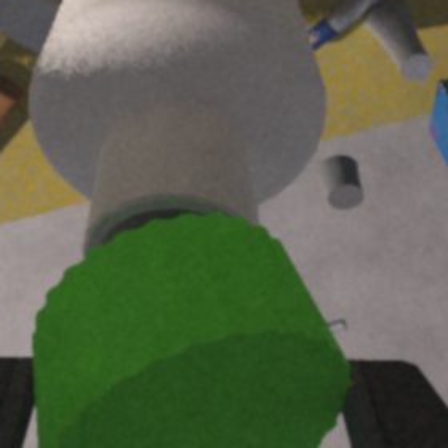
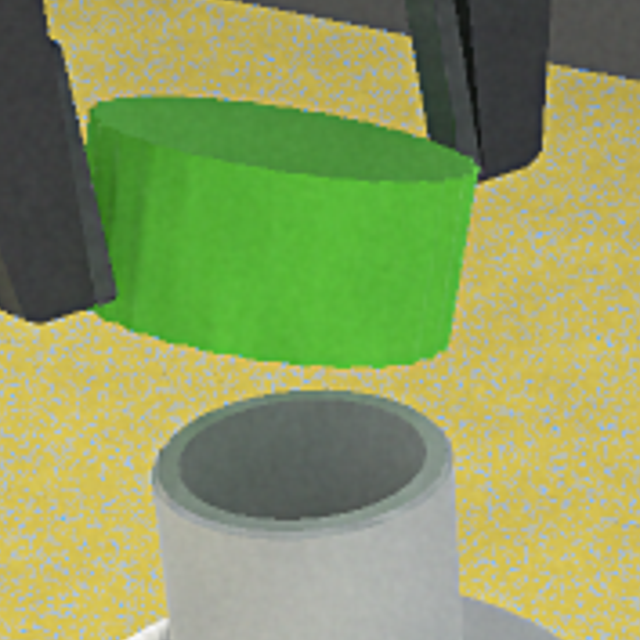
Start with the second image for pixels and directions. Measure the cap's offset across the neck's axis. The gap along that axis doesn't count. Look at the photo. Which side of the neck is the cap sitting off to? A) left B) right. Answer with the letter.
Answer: A
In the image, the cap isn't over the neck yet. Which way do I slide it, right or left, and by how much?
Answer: Right, 2.3 mm
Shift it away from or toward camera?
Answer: Toward
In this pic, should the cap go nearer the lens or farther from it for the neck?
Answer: Nearer
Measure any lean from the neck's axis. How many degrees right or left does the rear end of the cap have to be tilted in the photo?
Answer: 13° left.
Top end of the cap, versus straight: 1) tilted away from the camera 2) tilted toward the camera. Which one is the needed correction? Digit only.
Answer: 2
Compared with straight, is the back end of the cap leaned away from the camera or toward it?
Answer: Away from the camera
